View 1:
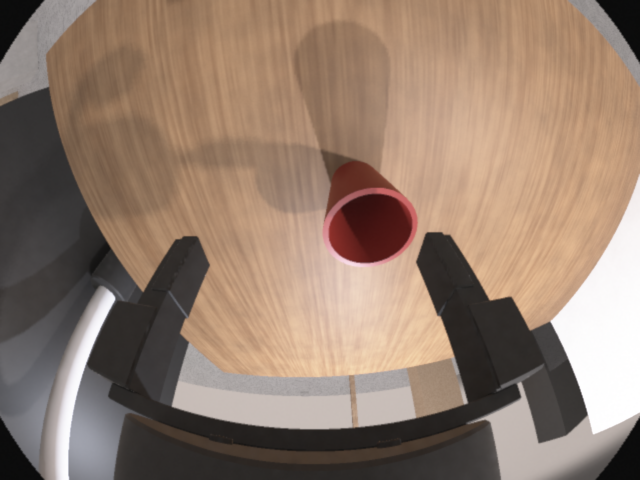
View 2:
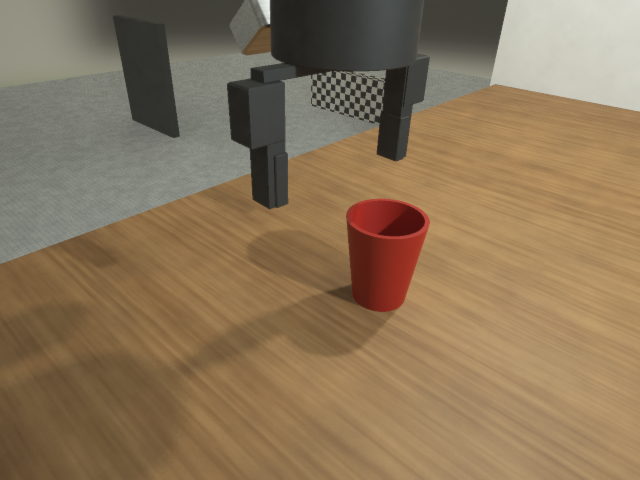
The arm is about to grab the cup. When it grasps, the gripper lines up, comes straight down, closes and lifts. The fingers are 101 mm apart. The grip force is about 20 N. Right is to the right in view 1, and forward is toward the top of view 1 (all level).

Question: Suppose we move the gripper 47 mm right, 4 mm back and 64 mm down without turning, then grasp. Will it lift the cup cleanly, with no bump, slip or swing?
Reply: Yes.
